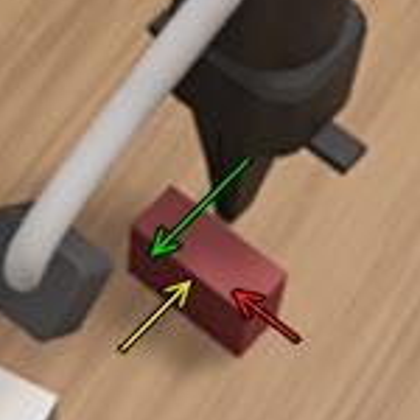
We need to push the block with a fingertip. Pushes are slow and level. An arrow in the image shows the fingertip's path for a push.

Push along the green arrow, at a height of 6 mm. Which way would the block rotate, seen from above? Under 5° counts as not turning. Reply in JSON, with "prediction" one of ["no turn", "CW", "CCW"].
{"prediction": "CCW"}
